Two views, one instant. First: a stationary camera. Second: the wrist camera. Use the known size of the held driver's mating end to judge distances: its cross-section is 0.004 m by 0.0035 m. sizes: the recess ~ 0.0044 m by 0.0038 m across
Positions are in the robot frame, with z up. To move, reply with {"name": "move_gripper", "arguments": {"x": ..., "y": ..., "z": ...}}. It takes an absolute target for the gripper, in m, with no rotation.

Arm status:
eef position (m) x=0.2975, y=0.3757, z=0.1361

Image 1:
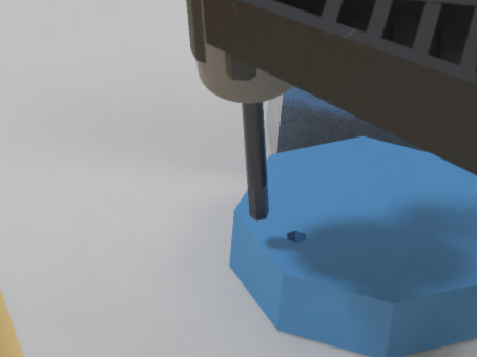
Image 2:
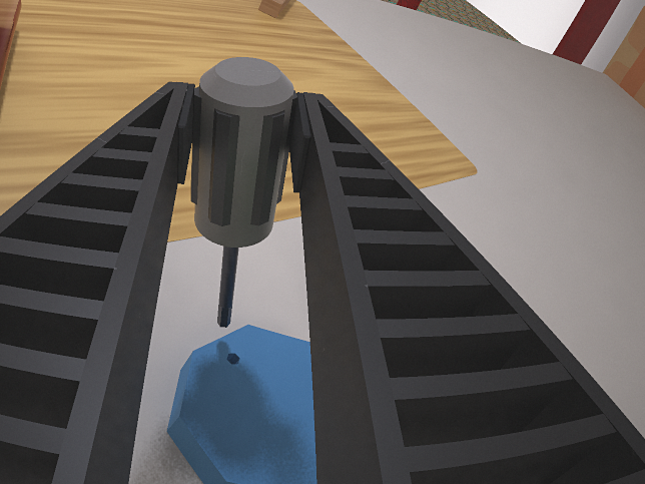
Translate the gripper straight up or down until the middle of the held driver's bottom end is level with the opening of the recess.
{"name": "move_gripper", "arguments": {"x": 0.2975, "y": 0.3757, "z": 0.1280}}
